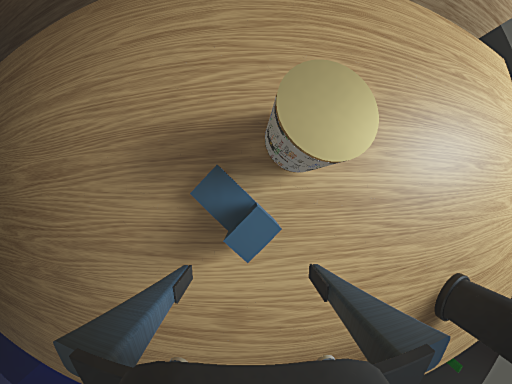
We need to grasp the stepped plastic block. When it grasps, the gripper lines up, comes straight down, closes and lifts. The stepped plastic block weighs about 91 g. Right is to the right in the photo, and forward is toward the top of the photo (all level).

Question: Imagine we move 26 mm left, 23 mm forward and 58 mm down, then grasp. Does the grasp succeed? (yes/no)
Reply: no

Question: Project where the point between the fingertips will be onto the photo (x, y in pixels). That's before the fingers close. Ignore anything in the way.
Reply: [223, 228]

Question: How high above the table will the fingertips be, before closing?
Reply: 29 mm

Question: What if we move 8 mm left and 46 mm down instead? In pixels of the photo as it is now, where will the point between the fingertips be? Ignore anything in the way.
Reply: [241, 254]

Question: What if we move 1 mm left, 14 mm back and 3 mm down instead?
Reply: [248, 287]

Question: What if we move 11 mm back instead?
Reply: [250, 285]

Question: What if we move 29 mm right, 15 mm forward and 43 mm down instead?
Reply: [282, 240]
